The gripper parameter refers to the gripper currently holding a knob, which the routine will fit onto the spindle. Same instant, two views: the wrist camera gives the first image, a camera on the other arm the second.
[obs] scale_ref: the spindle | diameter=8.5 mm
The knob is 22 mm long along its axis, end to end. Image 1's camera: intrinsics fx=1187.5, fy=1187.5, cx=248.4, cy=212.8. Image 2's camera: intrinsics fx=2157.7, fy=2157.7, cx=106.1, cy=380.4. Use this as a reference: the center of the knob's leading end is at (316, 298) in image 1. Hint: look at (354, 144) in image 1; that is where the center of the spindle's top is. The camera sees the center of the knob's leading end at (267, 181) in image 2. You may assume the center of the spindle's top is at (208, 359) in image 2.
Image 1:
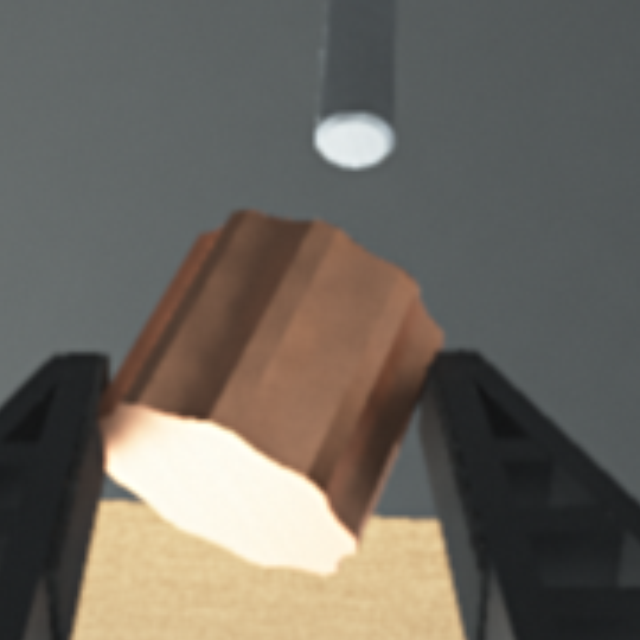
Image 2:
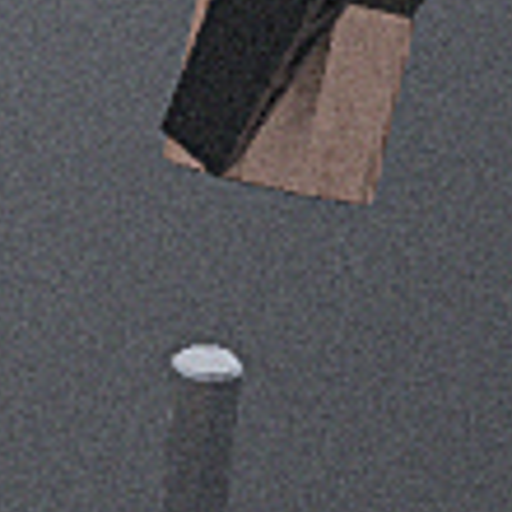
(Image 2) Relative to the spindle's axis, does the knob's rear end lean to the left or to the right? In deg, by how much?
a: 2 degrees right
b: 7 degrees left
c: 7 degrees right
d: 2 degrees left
c
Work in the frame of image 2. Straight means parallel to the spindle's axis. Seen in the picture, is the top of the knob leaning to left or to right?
right
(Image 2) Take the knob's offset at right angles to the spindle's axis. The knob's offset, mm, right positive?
5 mm
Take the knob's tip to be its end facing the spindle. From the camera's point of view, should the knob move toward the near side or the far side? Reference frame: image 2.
Toward the near side.
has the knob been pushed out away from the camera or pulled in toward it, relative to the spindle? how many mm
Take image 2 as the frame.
pushed out away from the camera, 1 mm
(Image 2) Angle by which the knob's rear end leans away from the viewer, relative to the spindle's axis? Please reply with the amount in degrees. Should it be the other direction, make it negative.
19
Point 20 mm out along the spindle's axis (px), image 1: (346, 293)
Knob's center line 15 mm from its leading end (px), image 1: (250, 429)
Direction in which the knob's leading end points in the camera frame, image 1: [0.42, -0.73, 0.54]
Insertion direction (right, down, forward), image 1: [0.09, -0.77, 0.63]
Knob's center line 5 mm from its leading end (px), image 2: (277, 139)
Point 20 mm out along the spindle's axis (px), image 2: (223, 208)
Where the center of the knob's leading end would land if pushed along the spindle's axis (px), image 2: (248, 360)
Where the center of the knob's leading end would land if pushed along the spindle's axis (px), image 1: (329, 118)
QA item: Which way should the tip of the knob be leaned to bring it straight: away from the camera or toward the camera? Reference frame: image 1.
The tip should be leaned 2° away from the camera.
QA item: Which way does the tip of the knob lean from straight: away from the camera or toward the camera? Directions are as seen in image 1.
The tip leans 2° toward the camera.
